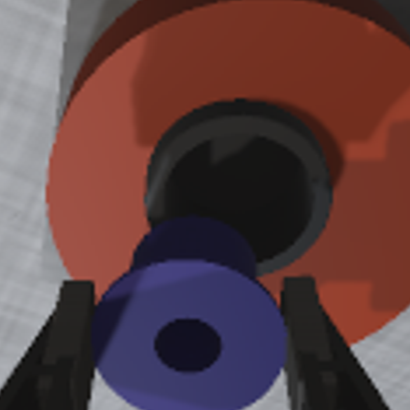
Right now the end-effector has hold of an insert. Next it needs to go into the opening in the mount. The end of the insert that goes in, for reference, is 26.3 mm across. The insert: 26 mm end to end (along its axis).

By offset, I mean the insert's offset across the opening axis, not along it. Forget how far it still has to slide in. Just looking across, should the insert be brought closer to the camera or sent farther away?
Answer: closer
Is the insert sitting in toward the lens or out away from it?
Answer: out
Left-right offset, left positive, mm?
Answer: 9.8 mm
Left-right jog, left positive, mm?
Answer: -9.8 mm
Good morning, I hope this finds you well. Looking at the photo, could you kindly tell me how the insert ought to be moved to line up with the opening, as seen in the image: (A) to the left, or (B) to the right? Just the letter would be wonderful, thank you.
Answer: B
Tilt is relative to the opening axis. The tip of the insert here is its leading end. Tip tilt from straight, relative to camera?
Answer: 4.2° away from the camera.
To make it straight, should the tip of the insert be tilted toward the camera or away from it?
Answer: The tip should be tilted 4.2° toward the camera.
